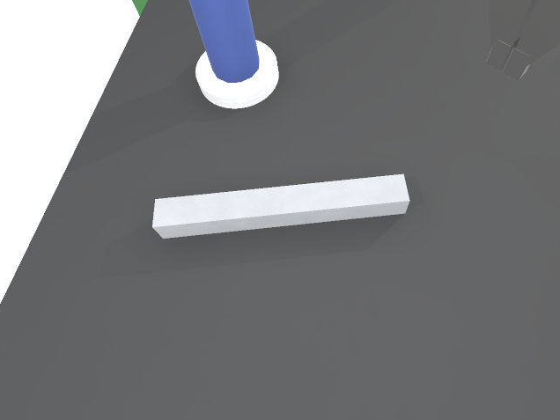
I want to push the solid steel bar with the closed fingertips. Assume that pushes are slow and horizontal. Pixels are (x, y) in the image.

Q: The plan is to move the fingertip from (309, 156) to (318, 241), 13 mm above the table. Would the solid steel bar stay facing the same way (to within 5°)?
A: No
